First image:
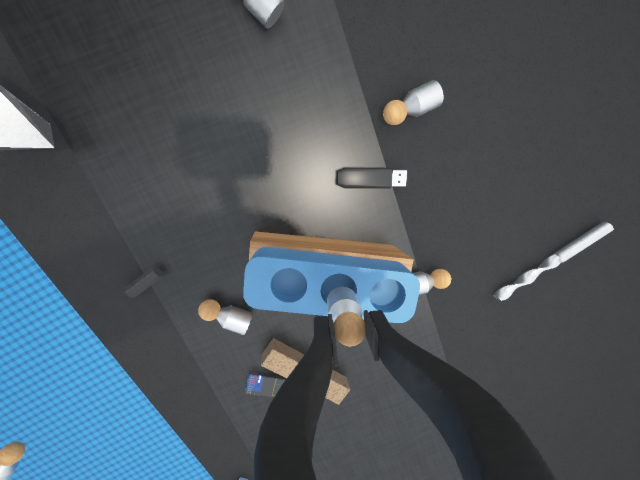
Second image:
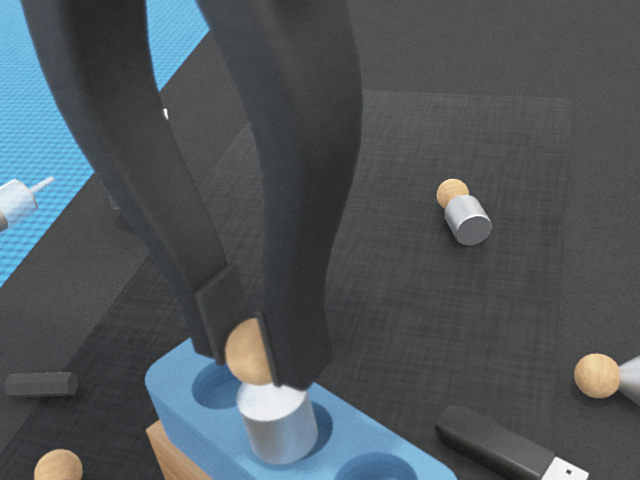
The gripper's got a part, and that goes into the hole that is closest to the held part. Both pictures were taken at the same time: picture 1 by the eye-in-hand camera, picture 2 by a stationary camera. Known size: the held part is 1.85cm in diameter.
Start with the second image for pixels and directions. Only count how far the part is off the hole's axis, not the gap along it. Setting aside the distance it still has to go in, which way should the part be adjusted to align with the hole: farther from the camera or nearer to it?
Farther

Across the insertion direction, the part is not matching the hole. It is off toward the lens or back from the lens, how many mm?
Toward the lens, 4.4 mm.

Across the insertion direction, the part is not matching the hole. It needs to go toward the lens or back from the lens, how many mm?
Back from the lens, 4.4 mm.

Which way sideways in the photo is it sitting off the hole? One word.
left
